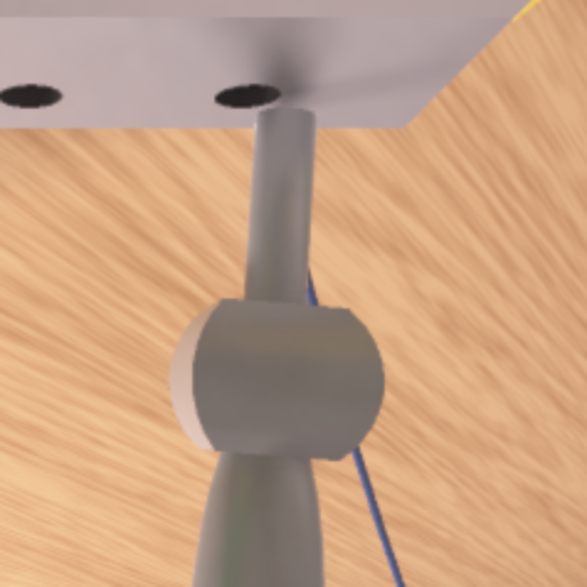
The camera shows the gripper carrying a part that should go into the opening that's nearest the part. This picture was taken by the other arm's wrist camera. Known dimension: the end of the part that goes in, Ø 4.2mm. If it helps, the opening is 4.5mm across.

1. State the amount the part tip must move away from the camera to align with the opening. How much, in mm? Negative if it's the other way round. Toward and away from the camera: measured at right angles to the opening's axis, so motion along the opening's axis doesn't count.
-1.6
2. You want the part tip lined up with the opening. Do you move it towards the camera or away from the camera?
towards
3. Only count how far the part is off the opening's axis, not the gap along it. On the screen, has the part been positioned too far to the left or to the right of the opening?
It has been positioned too far to the right.
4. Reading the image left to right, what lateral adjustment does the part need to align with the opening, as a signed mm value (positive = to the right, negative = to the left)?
-2.5 mm
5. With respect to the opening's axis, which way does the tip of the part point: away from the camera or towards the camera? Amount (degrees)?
4.8° towards
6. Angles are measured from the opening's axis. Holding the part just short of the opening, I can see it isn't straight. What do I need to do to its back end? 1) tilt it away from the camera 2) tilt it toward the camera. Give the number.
2
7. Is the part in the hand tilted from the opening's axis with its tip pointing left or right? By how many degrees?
6.1° right
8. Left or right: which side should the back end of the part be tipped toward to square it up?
Right
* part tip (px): [286, 115]
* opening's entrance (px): [247, 96]
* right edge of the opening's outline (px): [281, 93]
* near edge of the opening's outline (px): [246, 84]
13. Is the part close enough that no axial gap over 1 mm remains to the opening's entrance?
yes
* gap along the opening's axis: 1.0 mm
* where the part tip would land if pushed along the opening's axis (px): [285, 101]
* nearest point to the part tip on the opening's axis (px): [247, 110]
